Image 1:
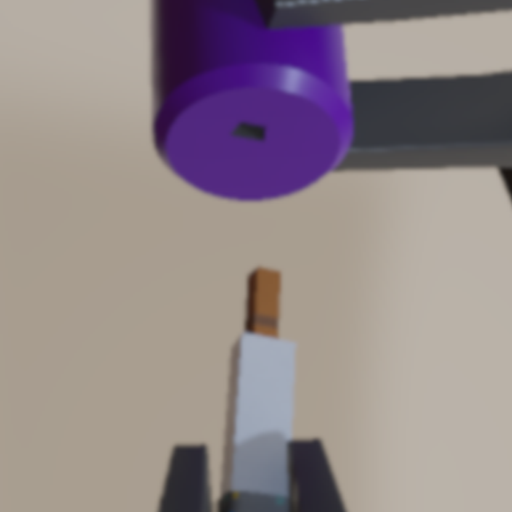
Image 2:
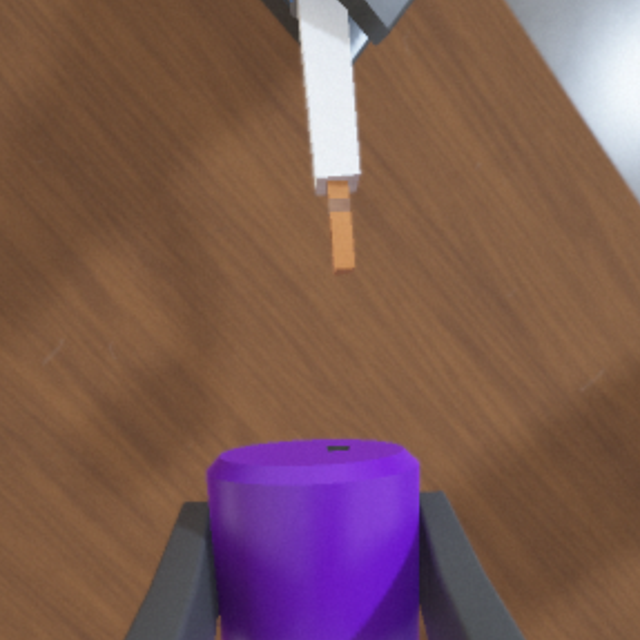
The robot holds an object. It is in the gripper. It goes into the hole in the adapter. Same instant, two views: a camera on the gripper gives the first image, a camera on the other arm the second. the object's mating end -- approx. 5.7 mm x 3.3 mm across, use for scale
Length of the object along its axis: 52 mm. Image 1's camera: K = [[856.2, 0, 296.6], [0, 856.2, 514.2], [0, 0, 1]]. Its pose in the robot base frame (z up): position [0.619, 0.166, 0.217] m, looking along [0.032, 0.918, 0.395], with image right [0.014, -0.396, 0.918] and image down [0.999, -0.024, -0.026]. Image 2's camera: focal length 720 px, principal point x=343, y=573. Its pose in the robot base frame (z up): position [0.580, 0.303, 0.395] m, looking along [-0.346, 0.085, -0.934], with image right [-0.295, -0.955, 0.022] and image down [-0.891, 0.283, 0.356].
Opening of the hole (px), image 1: x=250, y=131
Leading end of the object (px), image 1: x=266, y=273
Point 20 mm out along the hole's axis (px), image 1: x=256, y=233
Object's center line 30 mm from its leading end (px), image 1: x=256, y=447
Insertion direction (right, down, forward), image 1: [-0.06, -0.97, 0.23]
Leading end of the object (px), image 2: x=344, y=271
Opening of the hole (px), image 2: x=338, y=448
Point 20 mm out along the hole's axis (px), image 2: x=334, y=326
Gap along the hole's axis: 28.4 mm
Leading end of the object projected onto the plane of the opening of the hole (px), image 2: x=350, y=448
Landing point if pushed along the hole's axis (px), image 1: x=257, y=124

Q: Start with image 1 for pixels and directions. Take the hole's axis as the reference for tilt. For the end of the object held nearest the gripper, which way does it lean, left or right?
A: left

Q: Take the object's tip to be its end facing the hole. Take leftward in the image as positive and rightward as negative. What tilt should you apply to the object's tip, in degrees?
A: 6°

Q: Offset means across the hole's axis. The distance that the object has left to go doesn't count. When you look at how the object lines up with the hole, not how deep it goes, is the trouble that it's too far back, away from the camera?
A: No

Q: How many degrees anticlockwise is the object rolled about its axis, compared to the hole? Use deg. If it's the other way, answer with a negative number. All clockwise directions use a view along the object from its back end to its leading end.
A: 0

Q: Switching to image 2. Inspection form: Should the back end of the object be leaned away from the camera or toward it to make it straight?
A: The back end should be leaned 5° toward the camera.

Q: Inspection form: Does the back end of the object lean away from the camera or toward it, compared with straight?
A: The back end leans 5° away from the camera.

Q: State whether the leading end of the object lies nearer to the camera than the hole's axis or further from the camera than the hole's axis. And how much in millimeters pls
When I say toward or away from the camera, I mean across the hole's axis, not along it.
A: Nearer, 0.7 mm
